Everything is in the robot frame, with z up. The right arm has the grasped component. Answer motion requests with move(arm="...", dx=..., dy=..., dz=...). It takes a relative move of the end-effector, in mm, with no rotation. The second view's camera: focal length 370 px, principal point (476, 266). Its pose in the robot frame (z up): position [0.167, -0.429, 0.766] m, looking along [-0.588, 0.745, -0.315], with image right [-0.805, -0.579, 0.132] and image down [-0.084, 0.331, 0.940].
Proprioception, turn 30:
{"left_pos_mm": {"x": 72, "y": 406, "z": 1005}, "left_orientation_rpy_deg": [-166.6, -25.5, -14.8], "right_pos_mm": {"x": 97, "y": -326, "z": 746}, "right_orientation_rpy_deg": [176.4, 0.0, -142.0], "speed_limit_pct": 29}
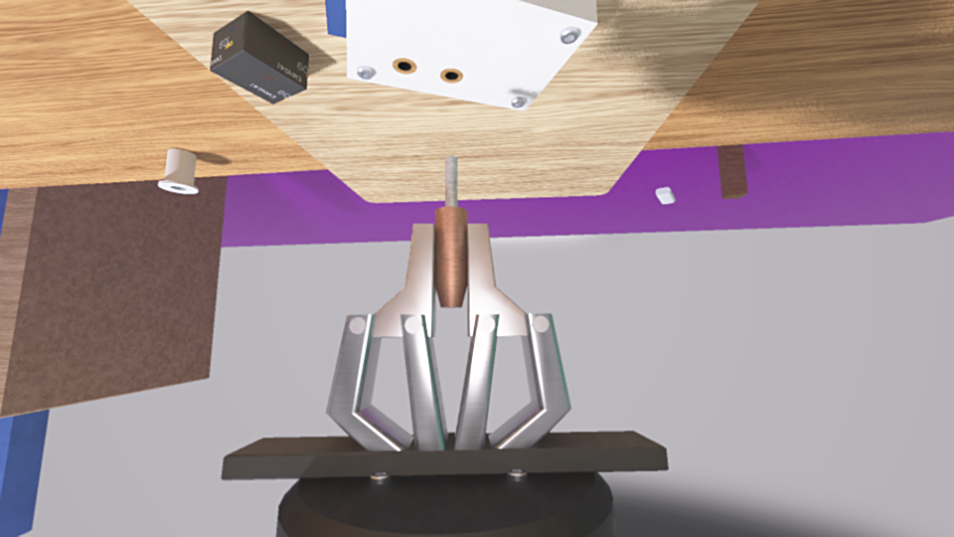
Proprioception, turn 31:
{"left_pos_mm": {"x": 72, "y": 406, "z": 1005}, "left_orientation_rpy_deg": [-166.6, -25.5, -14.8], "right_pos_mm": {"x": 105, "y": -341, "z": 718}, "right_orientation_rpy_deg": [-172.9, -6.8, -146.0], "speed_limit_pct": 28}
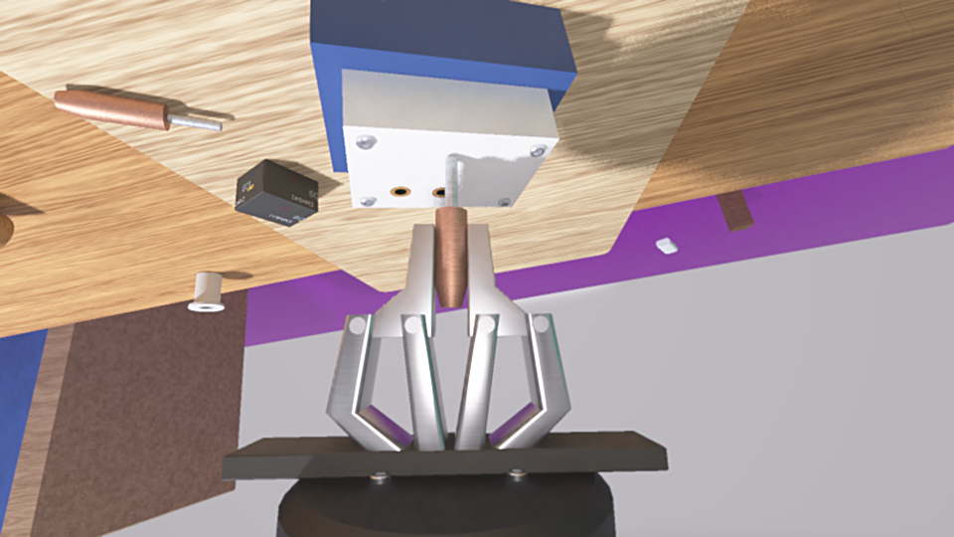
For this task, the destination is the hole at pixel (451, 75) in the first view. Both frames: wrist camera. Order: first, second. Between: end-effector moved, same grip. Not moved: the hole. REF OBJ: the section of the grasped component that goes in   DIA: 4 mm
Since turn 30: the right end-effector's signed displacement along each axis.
{"x": 8, "y": -15, "z": -28}

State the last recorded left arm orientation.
[-166.6, -25.5, -14.8]
